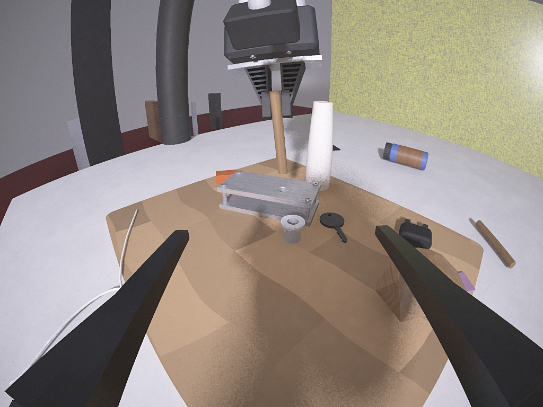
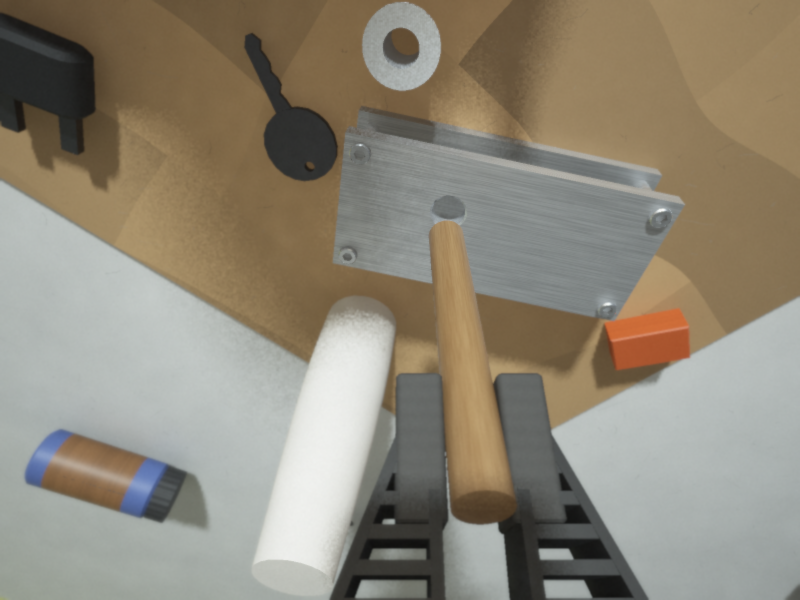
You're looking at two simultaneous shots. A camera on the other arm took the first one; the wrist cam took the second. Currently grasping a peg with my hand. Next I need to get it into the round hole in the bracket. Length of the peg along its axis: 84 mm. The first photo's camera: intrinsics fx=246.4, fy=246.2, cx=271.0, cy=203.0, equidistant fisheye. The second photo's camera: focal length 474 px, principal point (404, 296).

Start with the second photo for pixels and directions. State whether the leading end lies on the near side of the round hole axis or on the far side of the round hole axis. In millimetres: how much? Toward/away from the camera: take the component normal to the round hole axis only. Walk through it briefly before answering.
The second photo: leading end at (445, 236), round hole at (448, 212)
The first photo: leading end at (282, 172), round hole at (282, 189)
Let g be the gap along the axis, d the offset away from the second photo's camera, and s the offset to the right in the second photo
s ≈ -0.2 mm
In the second photo it looks 6.8 mm out along the axis: 0.46 g + 0.89 d = 6.8
In the first photo it looks 18.2 mm out along the axis: 0.89 g + 0.45 d + 0.06 s = 18.2
Solving: g = 22.5 mm, d = -4.0 mm
So: near side, 4.0 mm
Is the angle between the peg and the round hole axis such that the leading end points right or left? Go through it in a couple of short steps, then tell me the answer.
Leading end at (445, 236)
50 mm back along its center line: (462, 354)
If it were straight, that would be at (436, 354)
The difference has a component of 25.4 px right
At about 4.72 px/mm, that's 25.4 / 4.72 = 5.4 mm
Its rear end leans asin(5.4 / 50) = 6° that way, so its leading end points left
So: left
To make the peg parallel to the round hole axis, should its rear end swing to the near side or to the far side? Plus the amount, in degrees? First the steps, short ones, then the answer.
If it were straight, the peg would be seen about 30° from end-on
It's seen about 30° from end-on
Its rear end leans 30 - 30 = 0°
So: 0 deg
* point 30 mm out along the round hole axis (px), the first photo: (283, 163)
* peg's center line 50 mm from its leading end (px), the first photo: (278, 125)
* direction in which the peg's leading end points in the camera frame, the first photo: [0.11, 0.87, 0.49]
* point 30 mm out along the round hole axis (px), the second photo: (444, 261)
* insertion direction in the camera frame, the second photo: [0.11, -0.61, 0.79]
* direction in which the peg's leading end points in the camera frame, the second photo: [0.00, -0.61, 0.79]
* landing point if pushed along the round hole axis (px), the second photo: (448, 201)
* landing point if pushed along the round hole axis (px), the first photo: (282, 191)
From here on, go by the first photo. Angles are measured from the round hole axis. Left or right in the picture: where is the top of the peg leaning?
Left
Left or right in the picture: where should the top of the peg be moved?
Right
